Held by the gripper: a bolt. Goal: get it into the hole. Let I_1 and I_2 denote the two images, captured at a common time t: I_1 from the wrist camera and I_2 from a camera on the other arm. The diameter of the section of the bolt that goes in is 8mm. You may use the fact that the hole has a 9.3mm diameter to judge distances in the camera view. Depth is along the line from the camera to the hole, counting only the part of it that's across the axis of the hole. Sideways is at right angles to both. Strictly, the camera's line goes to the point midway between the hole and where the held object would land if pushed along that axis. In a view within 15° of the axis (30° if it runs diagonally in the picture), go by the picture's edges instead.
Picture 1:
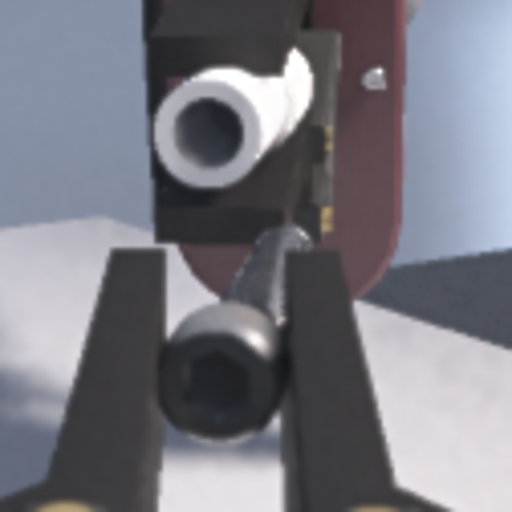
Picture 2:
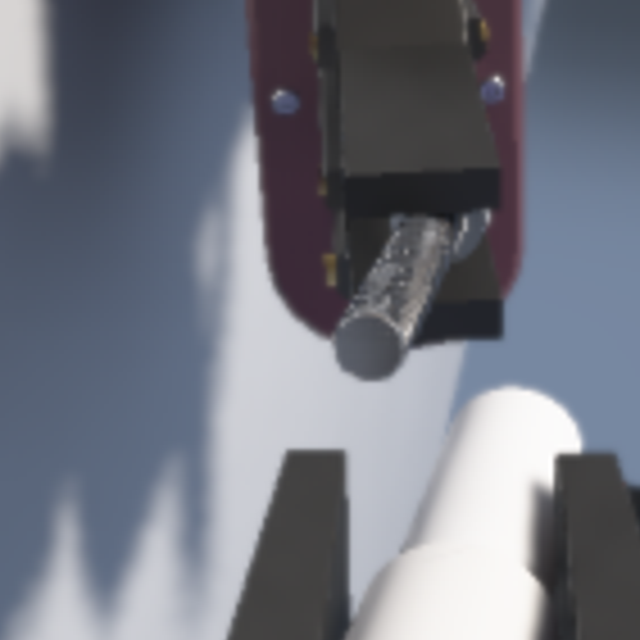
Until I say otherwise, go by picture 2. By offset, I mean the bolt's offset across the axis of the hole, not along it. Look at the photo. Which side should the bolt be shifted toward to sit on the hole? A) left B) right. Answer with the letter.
B
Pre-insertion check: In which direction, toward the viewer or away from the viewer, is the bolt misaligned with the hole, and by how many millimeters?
Toward the viewer, 3.9 mm
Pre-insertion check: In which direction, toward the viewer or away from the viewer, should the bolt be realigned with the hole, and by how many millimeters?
Away from the viewer, 3.9 mm
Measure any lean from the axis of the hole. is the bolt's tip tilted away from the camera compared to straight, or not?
no
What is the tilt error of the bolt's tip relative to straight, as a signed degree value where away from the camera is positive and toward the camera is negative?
-2°
